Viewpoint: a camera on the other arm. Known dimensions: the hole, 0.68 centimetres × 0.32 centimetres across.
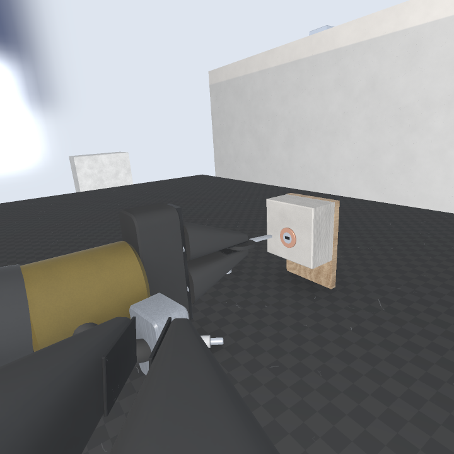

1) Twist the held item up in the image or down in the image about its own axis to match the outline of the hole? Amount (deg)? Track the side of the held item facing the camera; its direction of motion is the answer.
Unclear from this view: somewhere between 25.0° up and 33.0° down. I'd look again from closer, or from another side.
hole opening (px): (287, 237)
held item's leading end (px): (271, 236)
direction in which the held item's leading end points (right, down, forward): [0.79, -0.14, 0.60]
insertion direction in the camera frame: [0.80, -0.22, 0.55]
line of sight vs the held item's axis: 45.7°
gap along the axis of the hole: 19.1 mm
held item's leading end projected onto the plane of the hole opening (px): (284, 232)
